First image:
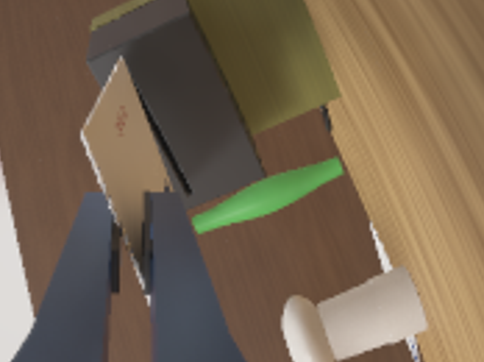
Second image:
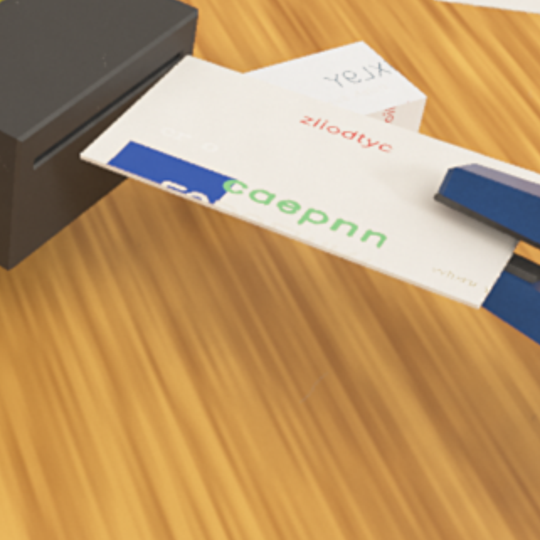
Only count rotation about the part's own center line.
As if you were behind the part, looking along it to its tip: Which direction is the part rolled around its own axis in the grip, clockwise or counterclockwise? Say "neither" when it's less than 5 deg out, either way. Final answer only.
Counterclockwise
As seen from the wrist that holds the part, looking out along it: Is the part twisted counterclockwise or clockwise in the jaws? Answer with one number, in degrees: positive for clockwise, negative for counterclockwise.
-21
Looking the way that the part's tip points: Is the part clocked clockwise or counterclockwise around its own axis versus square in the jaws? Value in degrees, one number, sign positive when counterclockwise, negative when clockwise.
+21
